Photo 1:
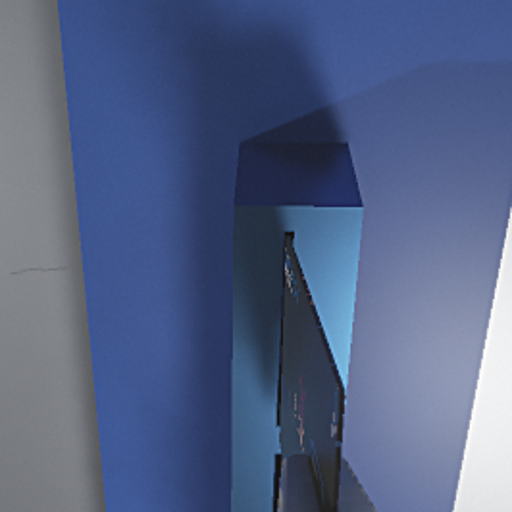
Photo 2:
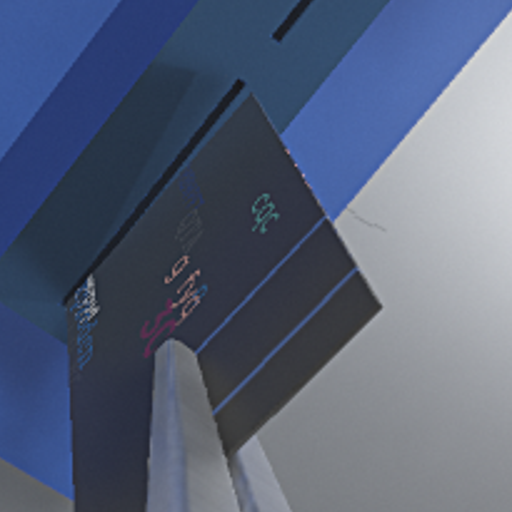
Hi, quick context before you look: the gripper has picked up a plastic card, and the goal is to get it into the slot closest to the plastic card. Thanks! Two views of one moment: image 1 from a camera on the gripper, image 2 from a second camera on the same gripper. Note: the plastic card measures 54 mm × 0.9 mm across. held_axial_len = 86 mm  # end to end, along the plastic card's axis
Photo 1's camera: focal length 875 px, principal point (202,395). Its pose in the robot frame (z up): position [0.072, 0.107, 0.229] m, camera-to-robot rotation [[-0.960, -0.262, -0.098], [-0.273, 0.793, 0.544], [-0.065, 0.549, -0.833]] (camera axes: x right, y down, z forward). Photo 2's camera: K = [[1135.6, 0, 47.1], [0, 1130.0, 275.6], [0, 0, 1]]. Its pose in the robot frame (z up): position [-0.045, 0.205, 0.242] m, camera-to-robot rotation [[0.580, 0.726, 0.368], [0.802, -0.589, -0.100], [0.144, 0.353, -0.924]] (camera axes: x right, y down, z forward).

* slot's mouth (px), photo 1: (284,335)
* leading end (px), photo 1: (284,344)
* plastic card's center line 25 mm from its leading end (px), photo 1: (294,386)
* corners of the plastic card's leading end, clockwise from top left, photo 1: (285,241), (289,241), (282,436), (279,436)
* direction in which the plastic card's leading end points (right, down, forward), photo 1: [0.00, -0.42, 0.91]
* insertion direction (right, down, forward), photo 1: [0.06, -0.55, 0.83]
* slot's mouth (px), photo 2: (151,197)
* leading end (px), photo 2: (156,203)
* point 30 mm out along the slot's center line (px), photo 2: (192,248)
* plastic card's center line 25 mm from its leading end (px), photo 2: (169,257)
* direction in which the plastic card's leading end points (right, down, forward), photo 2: [0.00, -0.42, 0.91]
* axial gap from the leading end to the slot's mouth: 4.0 mm
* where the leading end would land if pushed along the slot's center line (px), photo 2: (151,197)
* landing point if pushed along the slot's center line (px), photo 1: (284,335)
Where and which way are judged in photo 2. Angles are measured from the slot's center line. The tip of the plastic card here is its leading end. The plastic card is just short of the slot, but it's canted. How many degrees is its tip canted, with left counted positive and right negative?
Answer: -8°
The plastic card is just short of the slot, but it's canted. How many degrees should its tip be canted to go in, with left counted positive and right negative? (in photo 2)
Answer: +8°
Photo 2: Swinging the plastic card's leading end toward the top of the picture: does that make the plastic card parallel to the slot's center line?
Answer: no
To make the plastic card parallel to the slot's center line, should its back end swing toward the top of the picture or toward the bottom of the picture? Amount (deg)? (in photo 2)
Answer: up, 4 degrees
